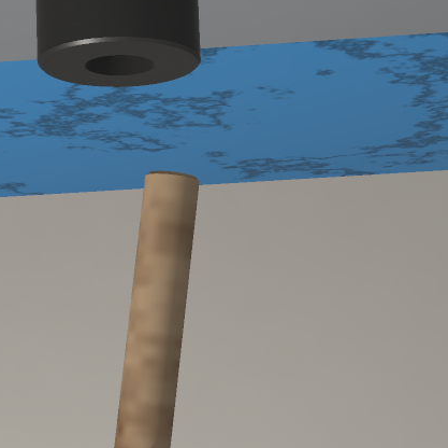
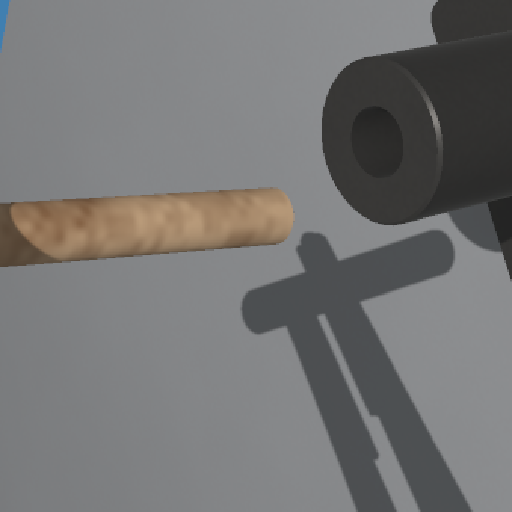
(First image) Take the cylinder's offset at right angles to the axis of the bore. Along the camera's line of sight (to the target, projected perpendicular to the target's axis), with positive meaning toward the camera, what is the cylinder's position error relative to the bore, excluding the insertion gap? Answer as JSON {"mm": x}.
{"mm": 3}
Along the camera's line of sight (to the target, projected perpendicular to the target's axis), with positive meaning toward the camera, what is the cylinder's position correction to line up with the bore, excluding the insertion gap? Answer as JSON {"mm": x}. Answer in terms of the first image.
{"mm": -3}
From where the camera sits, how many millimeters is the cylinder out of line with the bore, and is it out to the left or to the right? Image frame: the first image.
6 mm, to the right
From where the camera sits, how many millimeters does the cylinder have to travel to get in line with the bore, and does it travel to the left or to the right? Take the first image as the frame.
6 mm, to the left
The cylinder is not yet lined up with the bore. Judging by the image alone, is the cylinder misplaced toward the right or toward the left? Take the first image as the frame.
Toward the right
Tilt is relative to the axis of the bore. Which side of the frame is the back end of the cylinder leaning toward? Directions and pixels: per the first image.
Left
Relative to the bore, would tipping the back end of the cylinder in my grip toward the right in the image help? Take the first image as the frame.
Yes
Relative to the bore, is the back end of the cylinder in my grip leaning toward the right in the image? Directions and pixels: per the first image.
No
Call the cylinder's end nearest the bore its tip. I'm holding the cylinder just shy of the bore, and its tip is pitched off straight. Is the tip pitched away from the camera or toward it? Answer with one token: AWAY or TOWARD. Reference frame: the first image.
TOWARD
